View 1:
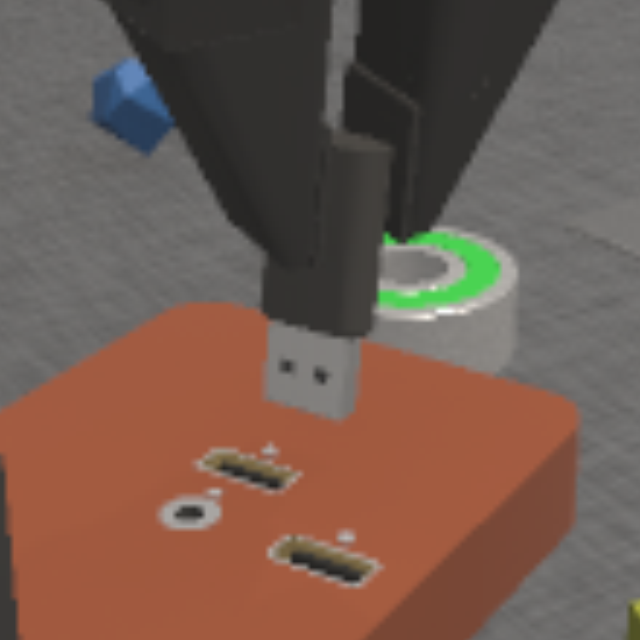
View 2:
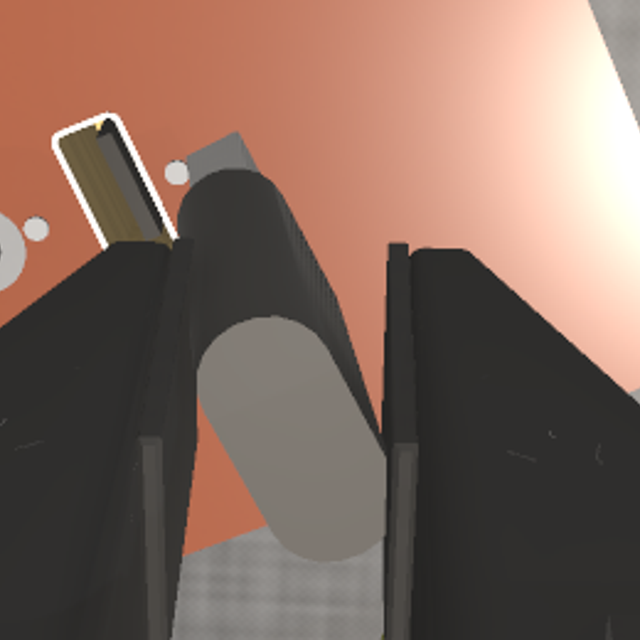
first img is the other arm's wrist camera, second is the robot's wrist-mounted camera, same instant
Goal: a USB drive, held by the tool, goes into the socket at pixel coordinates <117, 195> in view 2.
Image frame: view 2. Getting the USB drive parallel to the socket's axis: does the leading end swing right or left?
Right
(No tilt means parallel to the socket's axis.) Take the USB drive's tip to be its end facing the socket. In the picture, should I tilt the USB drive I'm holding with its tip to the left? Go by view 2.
No
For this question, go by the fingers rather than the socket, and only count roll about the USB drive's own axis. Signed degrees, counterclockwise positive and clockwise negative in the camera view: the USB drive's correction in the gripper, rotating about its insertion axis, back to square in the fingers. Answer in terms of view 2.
-27°
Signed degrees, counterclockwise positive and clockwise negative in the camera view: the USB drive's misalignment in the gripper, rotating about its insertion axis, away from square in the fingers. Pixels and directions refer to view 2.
27°
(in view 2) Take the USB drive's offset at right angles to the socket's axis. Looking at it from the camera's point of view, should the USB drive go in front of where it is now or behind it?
behind
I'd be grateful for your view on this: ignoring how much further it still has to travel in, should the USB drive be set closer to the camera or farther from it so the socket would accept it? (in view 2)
farther
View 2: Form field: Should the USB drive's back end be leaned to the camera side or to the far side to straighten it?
The back end should be leaned 4° to the far side.
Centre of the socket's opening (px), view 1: [247, 469]
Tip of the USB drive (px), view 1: [308, 405]
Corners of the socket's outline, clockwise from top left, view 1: [197, 465], [219, 449], [297, 474], [275, 491]
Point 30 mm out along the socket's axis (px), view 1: [241, 261]
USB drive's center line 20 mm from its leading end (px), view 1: [321, 264]
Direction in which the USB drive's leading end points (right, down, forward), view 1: [-0.10, 0.95, 0.29]
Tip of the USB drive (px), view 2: [246, 207]
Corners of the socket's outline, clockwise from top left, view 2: [55, 139], [112, 115], [178, 250], [121, 272]
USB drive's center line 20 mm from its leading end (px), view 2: [270, 315]
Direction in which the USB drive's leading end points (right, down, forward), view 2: [-0.13, -0.25, 0.96]
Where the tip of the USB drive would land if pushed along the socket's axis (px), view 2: [250, 180]
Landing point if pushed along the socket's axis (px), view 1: [309, 442]
